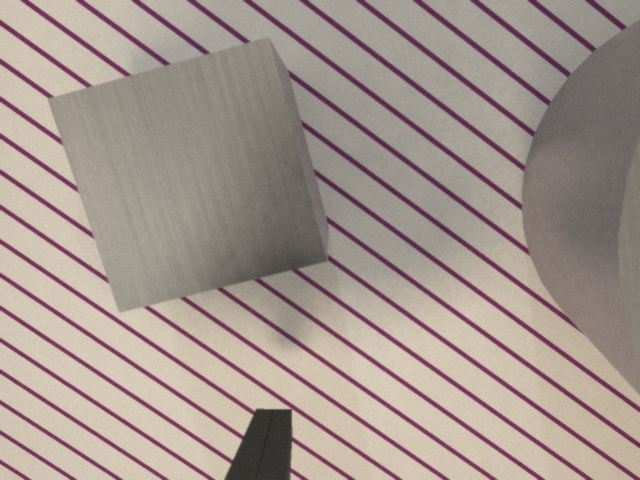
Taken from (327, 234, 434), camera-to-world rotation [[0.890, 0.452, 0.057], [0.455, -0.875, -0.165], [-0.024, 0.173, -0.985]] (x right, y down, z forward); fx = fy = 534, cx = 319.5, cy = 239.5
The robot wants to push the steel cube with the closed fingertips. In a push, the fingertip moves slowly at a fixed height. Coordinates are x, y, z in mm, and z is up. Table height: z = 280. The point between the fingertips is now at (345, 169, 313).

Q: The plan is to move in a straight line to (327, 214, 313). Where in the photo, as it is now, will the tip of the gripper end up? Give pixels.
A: (293, 225)

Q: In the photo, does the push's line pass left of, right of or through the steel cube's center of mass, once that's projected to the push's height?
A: Right of it

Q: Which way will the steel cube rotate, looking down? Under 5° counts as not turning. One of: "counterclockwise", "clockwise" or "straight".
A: counterclockwise
